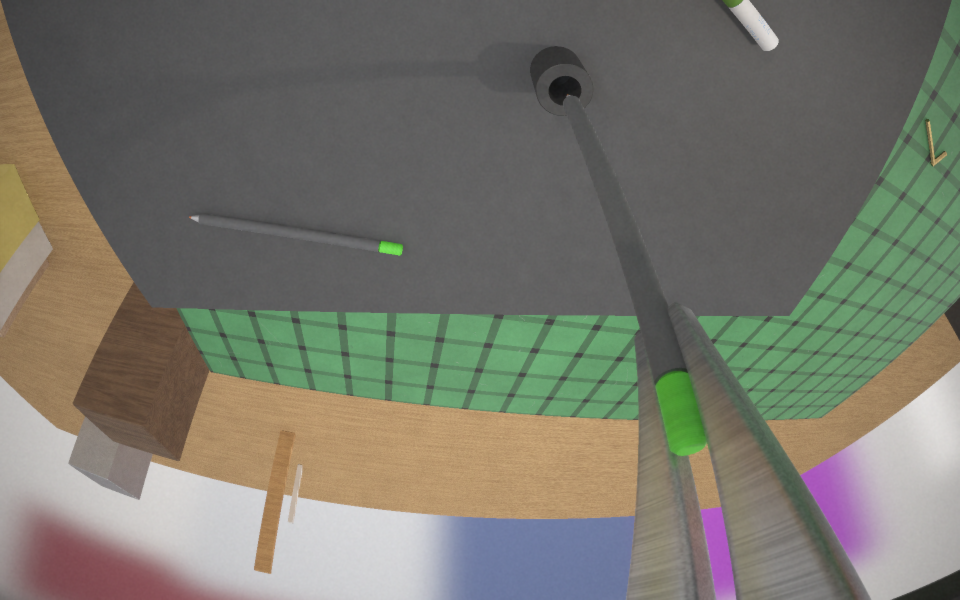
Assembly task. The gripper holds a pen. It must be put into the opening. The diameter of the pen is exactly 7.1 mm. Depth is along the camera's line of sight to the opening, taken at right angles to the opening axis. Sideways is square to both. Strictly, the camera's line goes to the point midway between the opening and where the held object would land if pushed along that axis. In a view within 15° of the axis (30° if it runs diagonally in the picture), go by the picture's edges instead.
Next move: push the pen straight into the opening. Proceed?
Yes. It's lined up and straight, so slide it straight in.
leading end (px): [567, 95]
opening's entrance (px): [565, 90]
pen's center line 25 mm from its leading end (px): [579, 120]
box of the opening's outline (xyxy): [548, 75, 581, 105]
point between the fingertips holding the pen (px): [661, 321]
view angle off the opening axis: 24°
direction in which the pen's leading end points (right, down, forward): [0.00, -0.75, 0.67]
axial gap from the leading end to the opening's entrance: 2.1 mm
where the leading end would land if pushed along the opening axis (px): [566, 93]
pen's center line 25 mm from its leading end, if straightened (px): [578, 121]
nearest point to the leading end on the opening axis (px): [565, 92]
